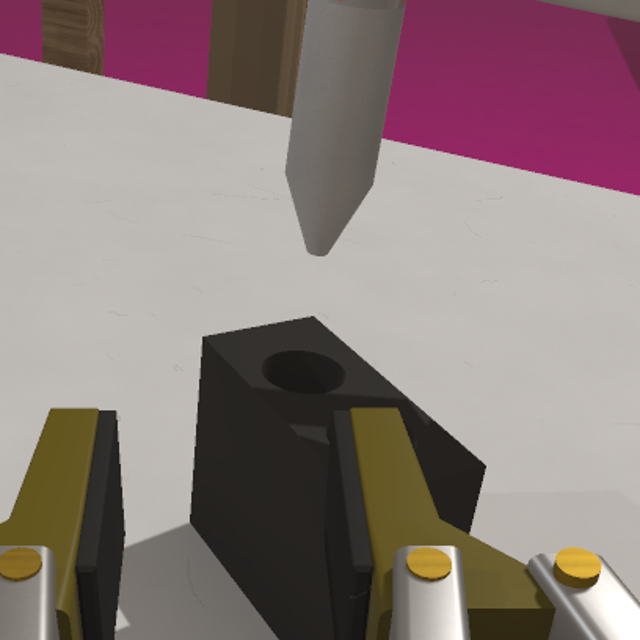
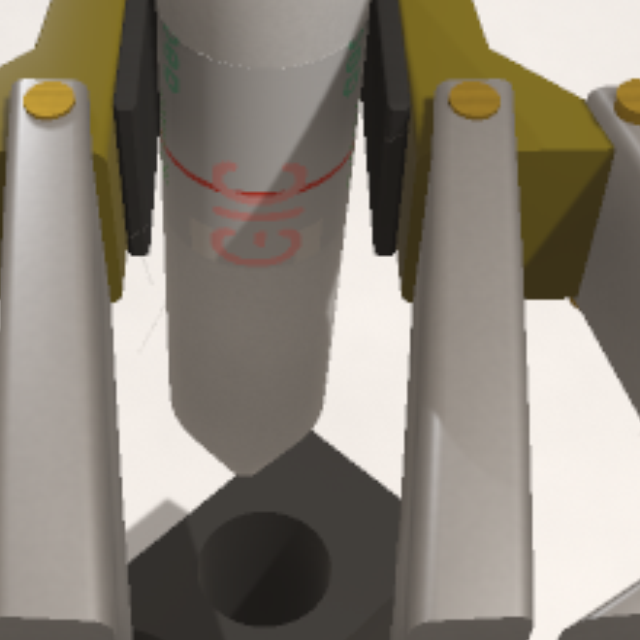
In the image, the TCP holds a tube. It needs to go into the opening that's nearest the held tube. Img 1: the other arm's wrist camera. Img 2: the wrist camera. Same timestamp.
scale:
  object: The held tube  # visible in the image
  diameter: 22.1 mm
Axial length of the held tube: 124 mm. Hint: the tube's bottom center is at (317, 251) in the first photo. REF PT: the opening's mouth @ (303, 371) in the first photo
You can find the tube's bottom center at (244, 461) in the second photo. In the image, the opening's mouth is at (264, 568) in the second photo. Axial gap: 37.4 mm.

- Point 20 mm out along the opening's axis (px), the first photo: (311, 307)
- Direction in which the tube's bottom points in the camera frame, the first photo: [-0.10, 0.83, 0.55]
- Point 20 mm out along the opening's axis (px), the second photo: (264, 514)
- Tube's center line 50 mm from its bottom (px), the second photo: (252, 260)
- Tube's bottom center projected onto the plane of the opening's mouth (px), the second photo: (246, 569)
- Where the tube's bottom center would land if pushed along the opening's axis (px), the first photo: (301, 377)
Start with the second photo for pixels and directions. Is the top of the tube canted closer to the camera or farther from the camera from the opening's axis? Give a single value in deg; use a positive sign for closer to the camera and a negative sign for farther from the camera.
+1
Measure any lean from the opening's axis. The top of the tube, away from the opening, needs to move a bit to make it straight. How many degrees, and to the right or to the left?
2° to the left
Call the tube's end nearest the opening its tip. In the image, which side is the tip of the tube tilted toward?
Left
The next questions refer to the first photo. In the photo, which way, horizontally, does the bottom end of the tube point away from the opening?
Left
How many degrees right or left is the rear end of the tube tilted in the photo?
2° right.
